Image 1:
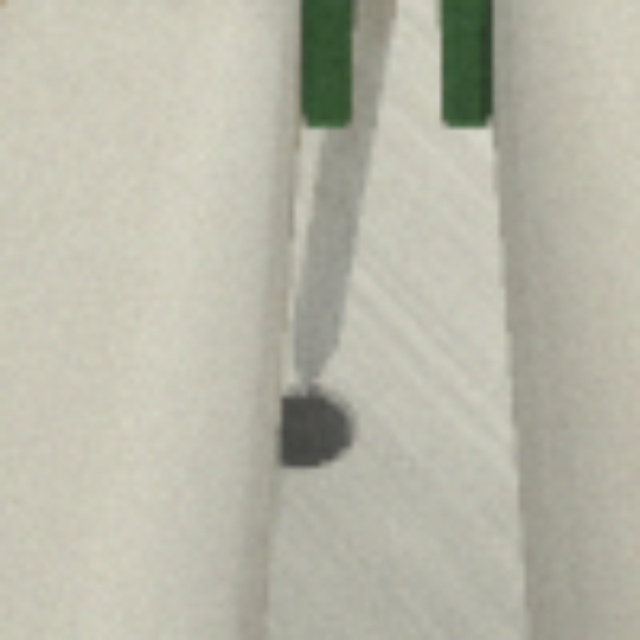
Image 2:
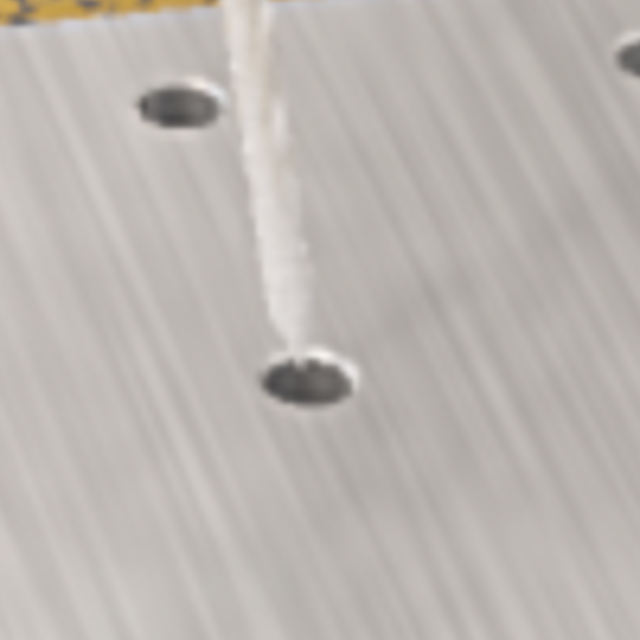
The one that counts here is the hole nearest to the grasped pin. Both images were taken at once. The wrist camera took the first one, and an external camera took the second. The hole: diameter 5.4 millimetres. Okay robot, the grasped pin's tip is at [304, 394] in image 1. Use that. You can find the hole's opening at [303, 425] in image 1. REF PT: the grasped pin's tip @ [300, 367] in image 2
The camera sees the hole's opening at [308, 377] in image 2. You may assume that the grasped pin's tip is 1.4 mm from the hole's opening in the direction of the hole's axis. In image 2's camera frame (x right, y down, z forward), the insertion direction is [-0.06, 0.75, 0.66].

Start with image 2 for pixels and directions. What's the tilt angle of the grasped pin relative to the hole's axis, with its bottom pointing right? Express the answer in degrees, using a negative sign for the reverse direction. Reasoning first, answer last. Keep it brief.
Bottom at [300, 367]
20 mm back along its center line: [258, 83]
If it were straight, that would be at [313, 76]
The difference has a component of 55.1 px left
At about 17.34 px/mm, that's 55.1 / 17.34 = 3.2 mm
Its tail end leans asin(3.2 / 20) = 9° that way, so its bottom points right
Answer: 9
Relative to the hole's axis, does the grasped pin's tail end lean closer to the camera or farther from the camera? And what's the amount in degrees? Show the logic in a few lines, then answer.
If it were straight, the grasped pin would be seen about 57° from end-on
It's seen about 55° from end-on
Its tail end leans 57 - 55 = 2° closer to the camera, so its bottom points farther from the camera
Answer: 2° closer
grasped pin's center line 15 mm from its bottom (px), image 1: [338, 193]
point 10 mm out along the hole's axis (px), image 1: [299, 305]
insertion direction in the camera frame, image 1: [0.00, 0.79, 0.62]
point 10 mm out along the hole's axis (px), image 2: [314, 234]
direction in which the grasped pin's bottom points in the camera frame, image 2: [0.10, 0.73, 0.68]
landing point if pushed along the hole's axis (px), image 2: [299, 386]
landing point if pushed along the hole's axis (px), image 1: [305, 409]
